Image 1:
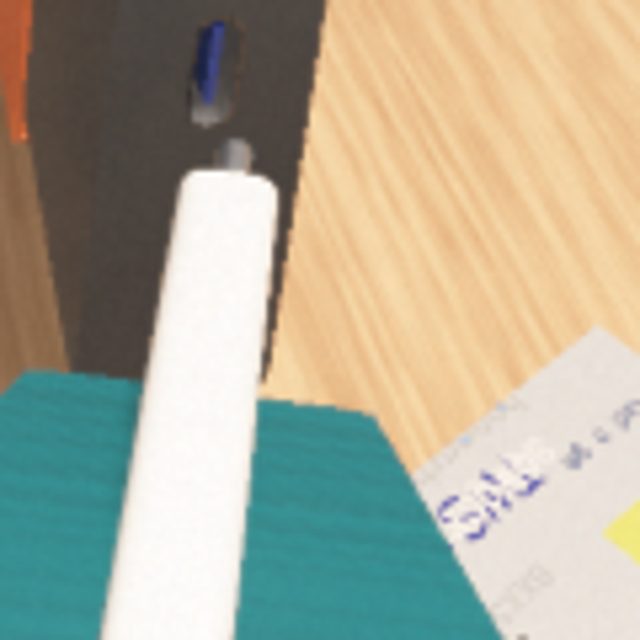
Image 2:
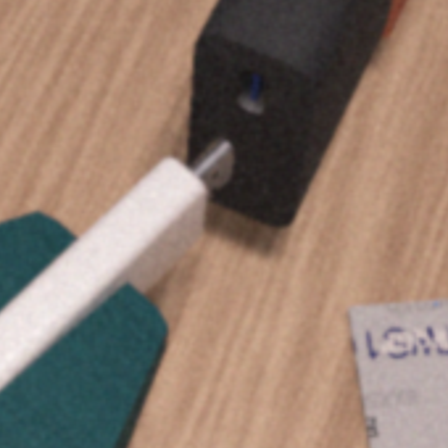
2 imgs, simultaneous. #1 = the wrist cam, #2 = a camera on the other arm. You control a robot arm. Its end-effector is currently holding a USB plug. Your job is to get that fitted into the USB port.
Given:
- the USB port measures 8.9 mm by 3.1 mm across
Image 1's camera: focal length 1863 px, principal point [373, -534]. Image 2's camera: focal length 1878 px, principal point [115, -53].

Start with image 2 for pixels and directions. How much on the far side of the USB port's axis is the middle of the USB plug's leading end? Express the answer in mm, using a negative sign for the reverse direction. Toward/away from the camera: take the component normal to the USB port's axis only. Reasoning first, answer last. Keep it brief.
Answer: Image 2: tip at [225, 157], USB port at [252, 92]
Image 1: tip at [229, 188], USB port at [215, 72]
Let g be the gap along the axis, d the offset away from image 2's camera, and s the offset to the right in image 2
s ≈ 0.7 mm
In image 2 it looks 8.2 mm out along the axis: 0.88 g + 0.47 d = 8.2
In image 1 it looks -1.5 mm across the axis (right is positive): -0.52 d + 0.86 s = -1.5
Solving: g = 7.2 mm, d = 4.0 mm
Final answer: 4.0
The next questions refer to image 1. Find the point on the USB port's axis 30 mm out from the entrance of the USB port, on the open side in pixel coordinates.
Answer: [323, 404]
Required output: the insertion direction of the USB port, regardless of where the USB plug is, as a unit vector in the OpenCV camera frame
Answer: [-0.28, -0.34, 0.90]
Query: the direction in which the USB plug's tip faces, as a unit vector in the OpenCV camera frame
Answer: [0.02, -0.29, 0.96]
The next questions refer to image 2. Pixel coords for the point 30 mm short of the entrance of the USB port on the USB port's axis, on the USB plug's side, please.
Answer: [142, 308]
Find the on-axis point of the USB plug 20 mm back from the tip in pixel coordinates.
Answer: [107, 270]
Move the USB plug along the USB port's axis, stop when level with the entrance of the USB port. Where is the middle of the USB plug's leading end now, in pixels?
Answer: [250, 109]
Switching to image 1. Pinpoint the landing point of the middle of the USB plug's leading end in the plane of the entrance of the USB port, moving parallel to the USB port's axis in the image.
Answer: [208, 120]
